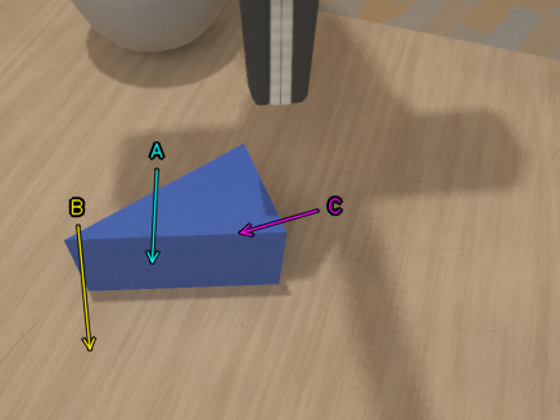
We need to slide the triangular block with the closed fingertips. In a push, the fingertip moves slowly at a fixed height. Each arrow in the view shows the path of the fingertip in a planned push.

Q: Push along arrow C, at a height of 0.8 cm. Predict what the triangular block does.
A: It slides along with almost no turn.
